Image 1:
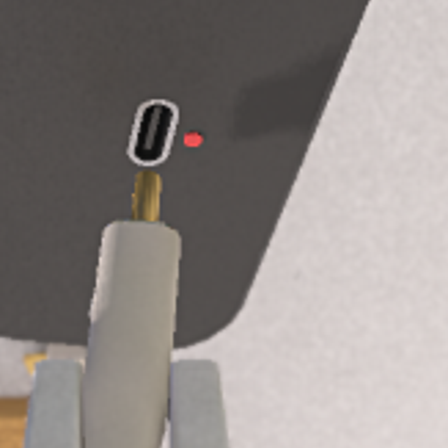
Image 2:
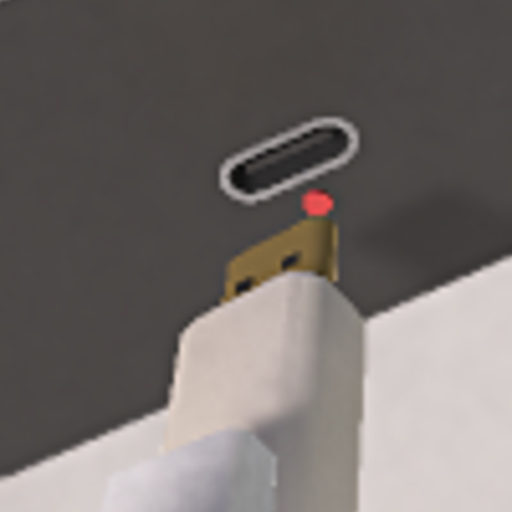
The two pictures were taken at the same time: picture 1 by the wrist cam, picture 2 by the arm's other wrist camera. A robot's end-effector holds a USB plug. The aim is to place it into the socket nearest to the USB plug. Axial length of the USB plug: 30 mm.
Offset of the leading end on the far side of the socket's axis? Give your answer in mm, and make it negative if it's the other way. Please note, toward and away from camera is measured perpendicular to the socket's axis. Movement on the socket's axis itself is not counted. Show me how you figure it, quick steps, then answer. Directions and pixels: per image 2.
Image 2: leading end at (283, 247), socket at (289, 159)
Image 1: leading end at (148, 193), socket at (153, 133)
Let g be the gap along the axis, d the offset away from image 2's camera, and s the offset to the right in image 2
s ≈ -0.8 mm
In image 2 it looks 5.4 mm out along the axis: 0.69 g + 0.72 d = 5.4
In image 1 it looks -0.7 mm across the axis (right is positive): 0.82 d + 0.58 s = -0.7
Solving: g = 8.1 mm, d = -0.3 mm
So: -0.3
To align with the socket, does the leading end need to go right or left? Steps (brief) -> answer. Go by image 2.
Leading end at (283, 247), socket at (289, 159)
Gap along the axis ≈ 8.1 mm
Pushed straight in, it lands at (277, 157)
Its miss has a component of 11.7 px left
Scale that way ≈ 14.44 px/mm
Offset = 11.7 / 14.44 = 0.8 mm
So: right
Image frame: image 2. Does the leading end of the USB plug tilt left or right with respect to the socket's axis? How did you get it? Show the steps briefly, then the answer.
Leading end at (283, 247)
10 mm back along its center line: (269, 370)
If it were straight, that would be at (291, 373)
The difference has a component of 21.5 px left
At about 16.49 px/mm, that's 21.5 / 16.49 = 1.3 mm
Its back end leans asin(1.3 / 10) = 7° that way, so its leading end points right
So: right
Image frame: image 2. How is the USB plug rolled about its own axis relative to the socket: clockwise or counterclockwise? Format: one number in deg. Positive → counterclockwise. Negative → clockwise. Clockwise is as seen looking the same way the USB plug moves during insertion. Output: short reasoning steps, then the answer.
Across its leading end, its midline runs from (233, 273) to (333, 220)
Matched to the socket, that would run from (228, 266) to (338, 227)
So it's rolled about 9° counterclockwise
So: 9
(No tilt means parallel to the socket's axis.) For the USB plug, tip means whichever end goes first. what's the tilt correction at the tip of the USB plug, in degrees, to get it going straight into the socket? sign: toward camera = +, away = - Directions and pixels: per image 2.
+2°
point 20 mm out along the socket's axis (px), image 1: (156, 284)
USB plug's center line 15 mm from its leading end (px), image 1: (134, 322)
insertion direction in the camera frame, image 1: [0.00, -0.70, 0.71]
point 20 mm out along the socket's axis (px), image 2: (306, 401)
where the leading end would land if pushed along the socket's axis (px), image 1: (146, 136)
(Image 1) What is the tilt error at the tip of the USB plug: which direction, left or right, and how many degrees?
Right, 6°
